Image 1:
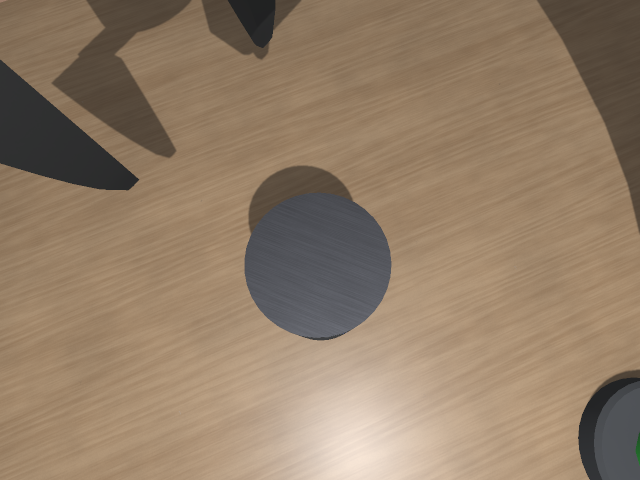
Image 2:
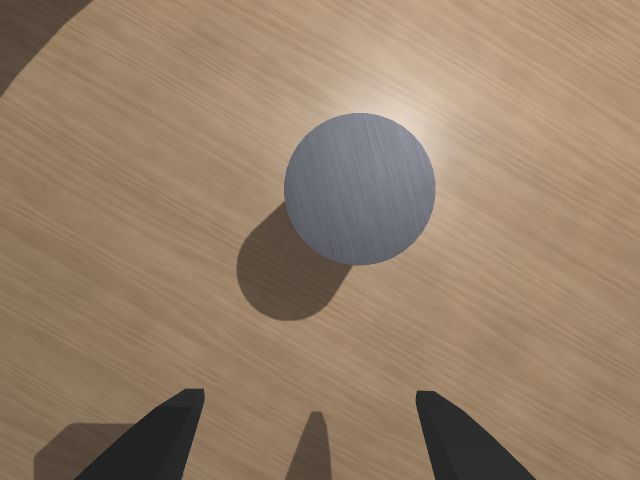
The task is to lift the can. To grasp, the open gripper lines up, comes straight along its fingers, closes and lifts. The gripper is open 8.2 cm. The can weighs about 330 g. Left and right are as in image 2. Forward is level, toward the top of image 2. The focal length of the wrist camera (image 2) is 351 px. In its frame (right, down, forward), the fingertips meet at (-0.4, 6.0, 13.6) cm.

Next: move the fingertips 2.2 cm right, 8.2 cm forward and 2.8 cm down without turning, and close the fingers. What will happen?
It's held firmly, and lifts cleanly.
